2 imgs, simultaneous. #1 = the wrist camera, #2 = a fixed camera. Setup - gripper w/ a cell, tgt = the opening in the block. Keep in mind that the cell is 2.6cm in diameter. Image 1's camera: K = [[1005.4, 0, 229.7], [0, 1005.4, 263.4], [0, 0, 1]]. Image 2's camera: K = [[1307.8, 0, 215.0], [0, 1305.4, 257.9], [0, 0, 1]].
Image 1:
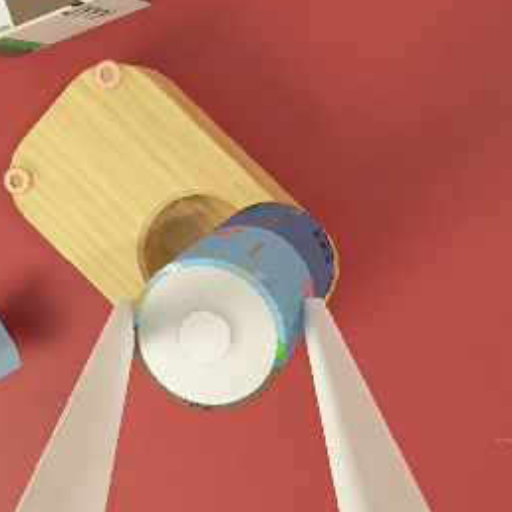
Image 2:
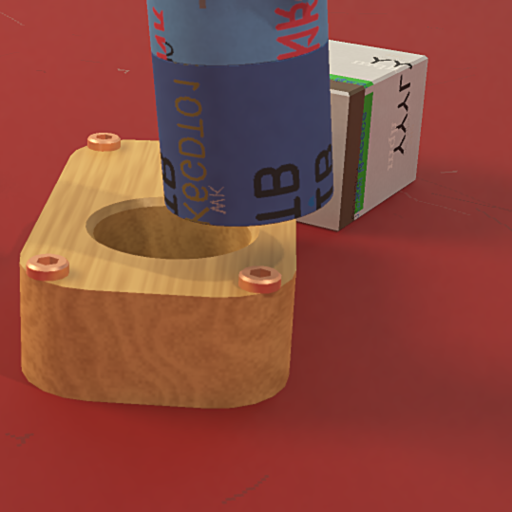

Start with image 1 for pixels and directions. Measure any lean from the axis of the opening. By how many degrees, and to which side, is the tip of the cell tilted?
4° to the right
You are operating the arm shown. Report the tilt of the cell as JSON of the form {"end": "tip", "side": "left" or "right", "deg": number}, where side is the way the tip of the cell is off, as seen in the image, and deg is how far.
{"end": "tip", "side": "right", "deg": 4}
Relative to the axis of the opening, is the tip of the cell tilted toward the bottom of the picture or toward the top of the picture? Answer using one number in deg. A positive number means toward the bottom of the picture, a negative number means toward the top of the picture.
-5
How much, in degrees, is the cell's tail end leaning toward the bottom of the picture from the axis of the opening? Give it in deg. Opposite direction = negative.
+5
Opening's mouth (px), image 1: (199, 254)
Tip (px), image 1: (273, 262)
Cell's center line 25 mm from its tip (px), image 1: (243, 295)
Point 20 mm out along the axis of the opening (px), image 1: (177, 268)
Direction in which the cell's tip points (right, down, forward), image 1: [0.26, -0.24, 0.94]
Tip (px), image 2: (249, 196)
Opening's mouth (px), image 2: (172, 226)
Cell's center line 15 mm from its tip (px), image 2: (243, 102)
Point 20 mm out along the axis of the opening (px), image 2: (176, 110)
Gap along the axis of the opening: 10.5 mm
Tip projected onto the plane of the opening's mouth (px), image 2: (245, 260)
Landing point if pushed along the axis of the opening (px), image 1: (280, 255)
